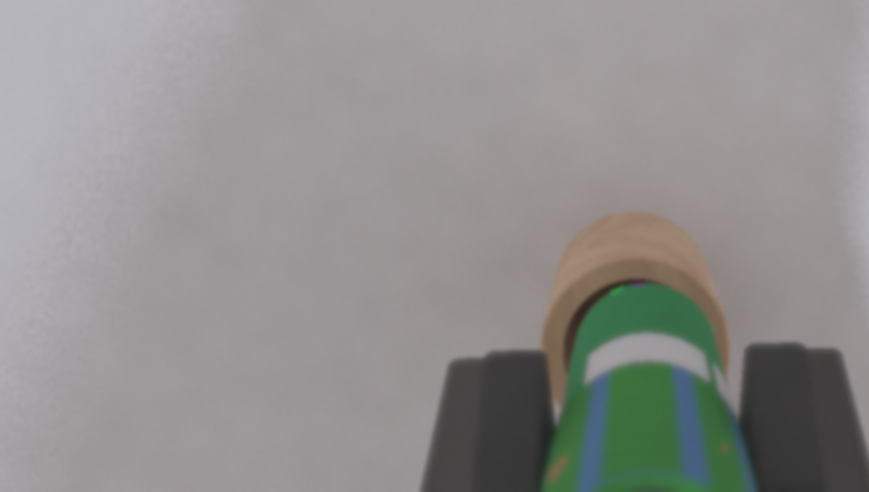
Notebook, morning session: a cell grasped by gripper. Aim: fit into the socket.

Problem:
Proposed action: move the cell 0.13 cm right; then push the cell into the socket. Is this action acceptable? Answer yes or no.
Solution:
No. That move goes the wrong way. Swing the cell's back end 2 degrees away from the camera, pivoting on its tip. Move the cell 0.13 cm left. Then push it straight in.
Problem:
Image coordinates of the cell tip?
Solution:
(646,354)
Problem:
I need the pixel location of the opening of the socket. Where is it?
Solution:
(635,350)
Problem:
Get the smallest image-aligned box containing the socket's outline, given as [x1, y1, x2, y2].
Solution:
[563, 279, 707, 422]
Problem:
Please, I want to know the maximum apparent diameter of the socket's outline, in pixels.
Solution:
146
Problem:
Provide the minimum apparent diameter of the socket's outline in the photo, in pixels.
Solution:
142
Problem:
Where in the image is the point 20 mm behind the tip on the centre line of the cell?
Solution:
(647,403)
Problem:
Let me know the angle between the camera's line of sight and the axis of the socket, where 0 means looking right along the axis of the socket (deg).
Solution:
17
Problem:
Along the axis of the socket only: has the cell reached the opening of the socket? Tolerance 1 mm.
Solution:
no
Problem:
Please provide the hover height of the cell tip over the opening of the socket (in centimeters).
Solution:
0.31
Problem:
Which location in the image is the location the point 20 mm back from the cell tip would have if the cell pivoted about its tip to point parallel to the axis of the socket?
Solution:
(650,410)
